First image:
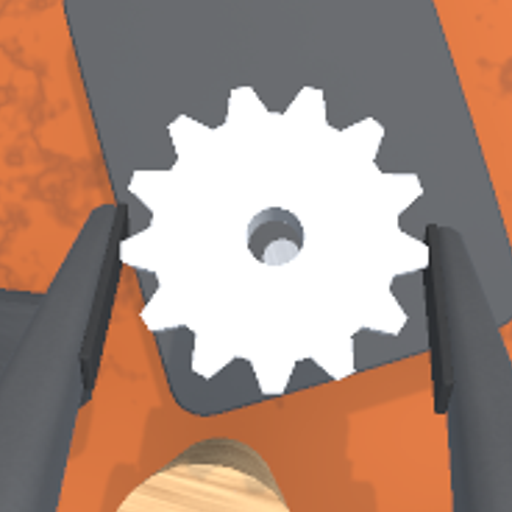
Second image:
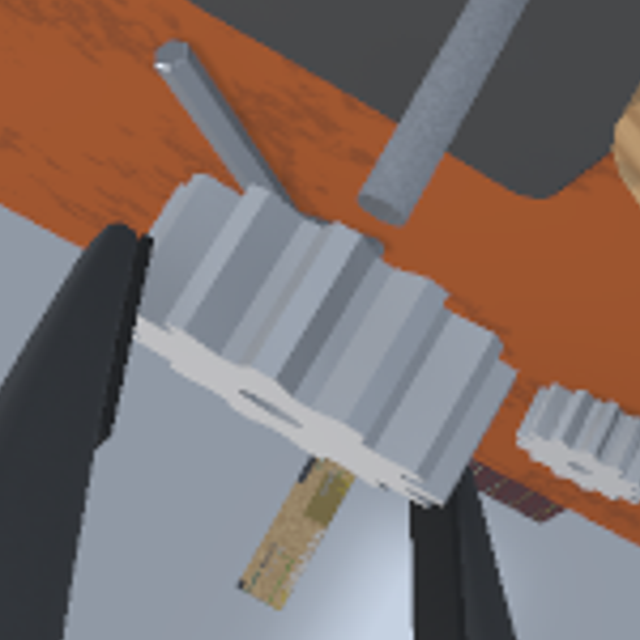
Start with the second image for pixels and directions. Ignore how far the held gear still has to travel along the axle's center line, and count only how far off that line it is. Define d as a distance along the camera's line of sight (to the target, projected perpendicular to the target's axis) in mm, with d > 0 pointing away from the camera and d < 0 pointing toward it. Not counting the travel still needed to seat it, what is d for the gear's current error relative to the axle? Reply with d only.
2.1
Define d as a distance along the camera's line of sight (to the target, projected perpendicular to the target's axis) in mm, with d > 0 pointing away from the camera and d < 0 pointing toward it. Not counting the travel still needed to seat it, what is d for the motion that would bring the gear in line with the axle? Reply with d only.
-2.1
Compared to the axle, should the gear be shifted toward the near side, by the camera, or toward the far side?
Toward the near side, 2.1 mm.
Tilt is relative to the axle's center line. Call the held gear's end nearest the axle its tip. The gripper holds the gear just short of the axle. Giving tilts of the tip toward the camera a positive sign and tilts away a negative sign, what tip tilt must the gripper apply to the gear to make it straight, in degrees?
-3°
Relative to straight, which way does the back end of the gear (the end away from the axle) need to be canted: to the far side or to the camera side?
Camera side
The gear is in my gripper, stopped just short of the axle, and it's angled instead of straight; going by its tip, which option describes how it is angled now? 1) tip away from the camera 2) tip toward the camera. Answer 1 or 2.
2
